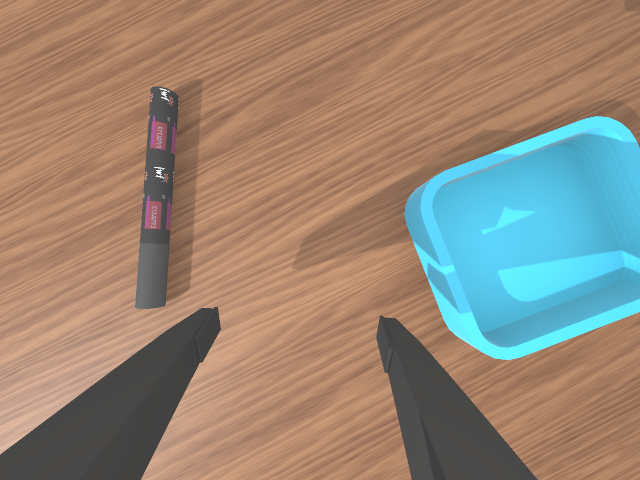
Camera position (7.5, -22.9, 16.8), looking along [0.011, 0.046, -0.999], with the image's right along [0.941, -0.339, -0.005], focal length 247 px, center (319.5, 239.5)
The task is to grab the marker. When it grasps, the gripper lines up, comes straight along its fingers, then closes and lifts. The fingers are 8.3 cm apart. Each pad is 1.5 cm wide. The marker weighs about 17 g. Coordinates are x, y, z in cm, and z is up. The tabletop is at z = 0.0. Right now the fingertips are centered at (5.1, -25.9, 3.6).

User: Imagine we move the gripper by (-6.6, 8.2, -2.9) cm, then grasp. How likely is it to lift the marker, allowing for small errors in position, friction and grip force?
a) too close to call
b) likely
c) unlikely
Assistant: b

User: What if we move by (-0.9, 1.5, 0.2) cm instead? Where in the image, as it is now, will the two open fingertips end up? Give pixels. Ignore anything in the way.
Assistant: (191, 298) and (351, 306)

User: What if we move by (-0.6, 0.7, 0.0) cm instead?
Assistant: (205, 309) and (362, 317)

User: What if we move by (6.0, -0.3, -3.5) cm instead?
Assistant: (327, 277) and (451, 283)

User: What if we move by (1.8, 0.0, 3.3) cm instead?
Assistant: (227, 325) and (439, 336)

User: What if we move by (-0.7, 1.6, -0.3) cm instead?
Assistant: (200, 291) and (354, 299)
